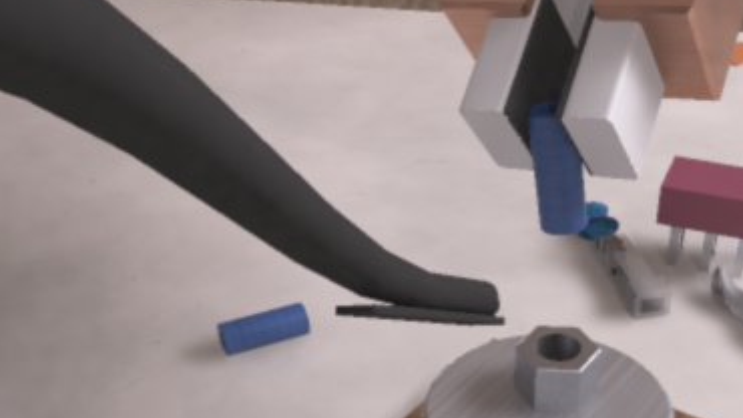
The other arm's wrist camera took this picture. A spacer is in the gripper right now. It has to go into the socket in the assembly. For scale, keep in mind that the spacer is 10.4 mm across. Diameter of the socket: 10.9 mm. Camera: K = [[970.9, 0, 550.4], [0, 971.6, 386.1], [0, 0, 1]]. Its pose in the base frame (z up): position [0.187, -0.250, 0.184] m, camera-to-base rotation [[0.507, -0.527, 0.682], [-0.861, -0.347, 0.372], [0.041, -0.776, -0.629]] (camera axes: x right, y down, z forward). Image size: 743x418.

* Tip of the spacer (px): (563, 224)
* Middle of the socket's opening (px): (558, 347)
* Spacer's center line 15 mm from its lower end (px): (557, 159)
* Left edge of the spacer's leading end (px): (540, 226)
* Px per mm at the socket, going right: 4.2
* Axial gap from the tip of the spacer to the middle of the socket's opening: 30.4 mm
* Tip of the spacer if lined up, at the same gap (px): (564, 234)
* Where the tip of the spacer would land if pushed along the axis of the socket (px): (557, 336)
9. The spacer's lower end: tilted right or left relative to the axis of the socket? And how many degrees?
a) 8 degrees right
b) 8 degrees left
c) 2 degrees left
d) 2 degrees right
a
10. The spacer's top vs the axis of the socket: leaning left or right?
Left
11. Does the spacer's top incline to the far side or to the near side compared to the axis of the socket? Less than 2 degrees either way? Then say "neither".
Far side
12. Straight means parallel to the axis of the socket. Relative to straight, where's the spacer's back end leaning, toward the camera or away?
It's leaning away from the camera.
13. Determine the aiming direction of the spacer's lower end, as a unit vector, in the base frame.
[0.01, -0.15, -0.99]
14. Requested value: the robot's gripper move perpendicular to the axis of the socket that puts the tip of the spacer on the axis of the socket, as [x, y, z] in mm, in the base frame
[-3.4, -2.3, 0.0]
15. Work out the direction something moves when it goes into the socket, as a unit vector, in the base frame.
[0.00, 0.00, -1.00]
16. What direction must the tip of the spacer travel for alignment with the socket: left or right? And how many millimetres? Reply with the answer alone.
Right, 0.4 mm
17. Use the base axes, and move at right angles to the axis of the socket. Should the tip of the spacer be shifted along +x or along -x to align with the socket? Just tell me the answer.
-x
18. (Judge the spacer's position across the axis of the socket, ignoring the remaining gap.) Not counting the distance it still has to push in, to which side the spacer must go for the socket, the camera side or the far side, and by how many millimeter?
To the camera side, 4.1 mm.
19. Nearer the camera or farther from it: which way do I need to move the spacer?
Nearer the camera.
